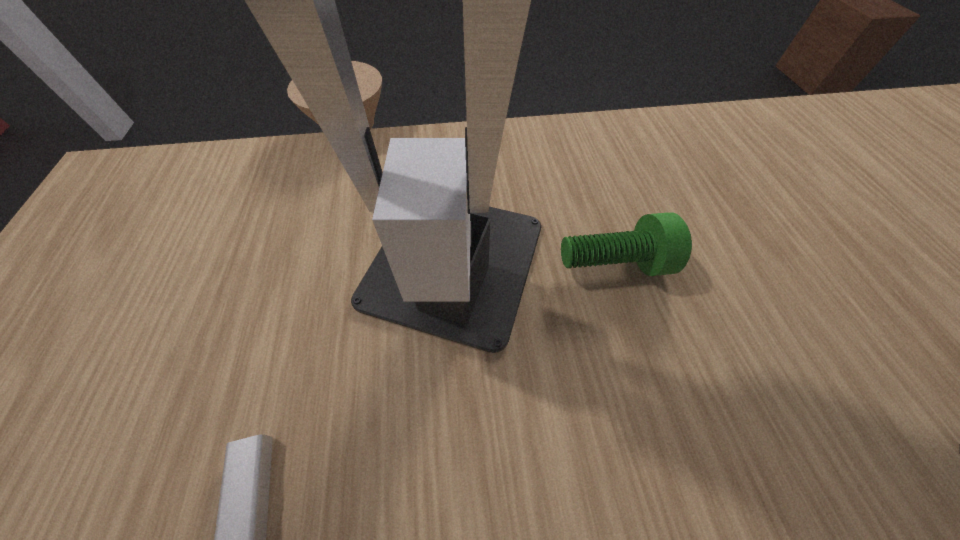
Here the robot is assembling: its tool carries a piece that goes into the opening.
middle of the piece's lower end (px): [439, 263]
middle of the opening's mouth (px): [448, 240]
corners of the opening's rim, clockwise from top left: [436, 205], [488, 217], [462, 281], [403, 265]
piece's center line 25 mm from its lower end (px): [433, 230]
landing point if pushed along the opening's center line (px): [439, 265]
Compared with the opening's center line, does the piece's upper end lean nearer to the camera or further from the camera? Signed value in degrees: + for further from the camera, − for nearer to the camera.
0
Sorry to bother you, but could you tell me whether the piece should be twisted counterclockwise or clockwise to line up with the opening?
Clockwise
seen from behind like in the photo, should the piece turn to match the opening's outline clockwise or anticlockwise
clockwise
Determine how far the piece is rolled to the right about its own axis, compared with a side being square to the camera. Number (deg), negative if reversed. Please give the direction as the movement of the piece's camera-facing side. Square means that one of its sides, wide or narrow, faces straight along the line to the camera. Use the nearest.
-11
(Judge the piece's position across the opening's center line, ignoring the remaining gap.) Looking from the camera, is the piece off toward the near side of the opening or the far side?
Near side
